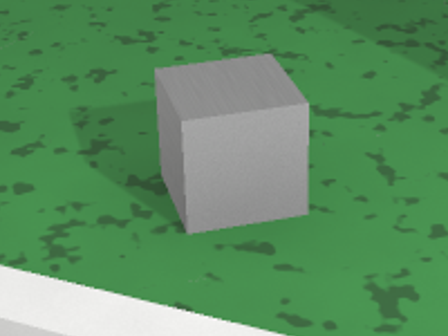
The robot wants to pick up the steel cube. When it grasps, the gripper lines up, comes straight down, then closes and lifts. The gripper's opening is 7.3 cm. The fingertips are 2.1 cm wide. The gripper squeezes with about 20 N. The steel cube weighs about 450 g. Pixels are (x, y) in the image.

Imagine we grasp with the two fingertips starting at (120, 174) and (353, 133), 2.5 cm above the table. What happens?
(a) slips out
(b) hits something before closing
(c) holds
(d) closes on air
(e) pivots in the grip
c
